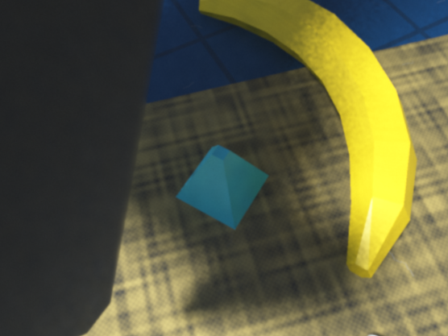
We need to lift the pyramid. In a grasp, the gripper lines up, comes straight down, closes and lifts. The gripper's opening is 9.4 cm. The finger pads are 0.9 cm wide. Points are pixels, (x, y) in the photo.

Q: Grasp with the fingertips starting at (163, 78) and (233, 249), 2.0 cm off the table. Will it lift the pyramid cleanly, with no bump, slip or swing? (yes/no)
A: no
